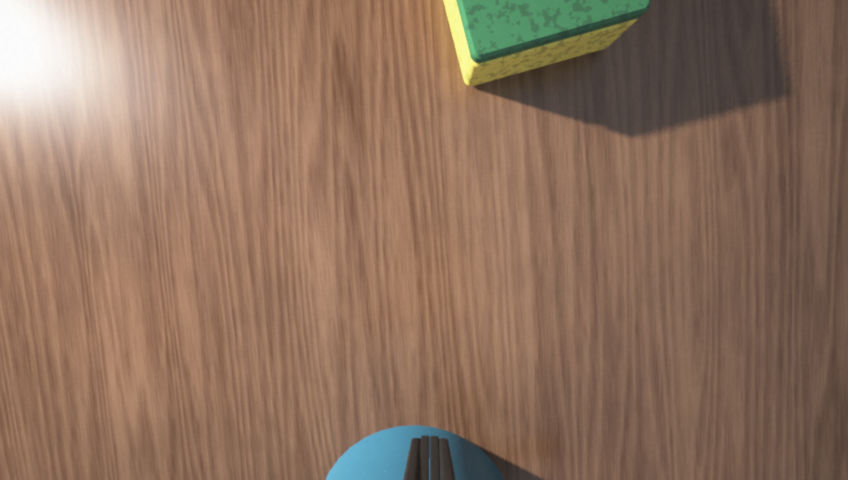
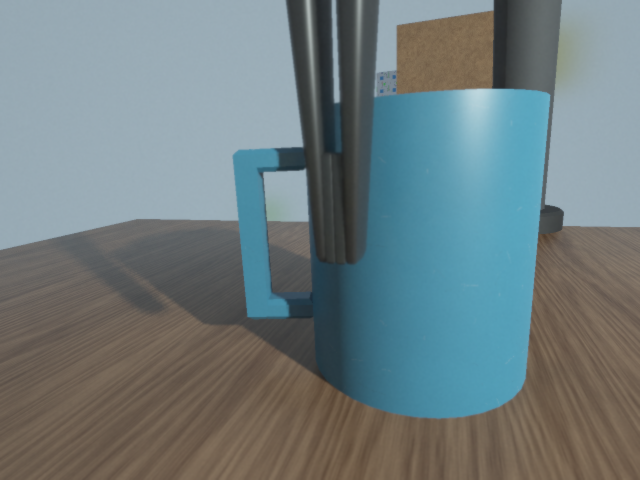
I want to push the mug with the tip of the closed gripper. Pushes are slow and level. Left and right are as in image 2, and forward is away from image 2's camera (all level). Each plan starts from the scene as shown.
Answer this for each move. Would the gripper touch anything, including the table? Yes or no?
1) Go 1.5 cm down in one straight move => No
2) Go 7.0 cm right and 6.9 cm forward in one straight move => Yes
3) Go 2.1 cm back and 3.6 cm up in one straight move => No
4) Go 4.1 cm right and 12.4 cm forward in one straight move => Yes
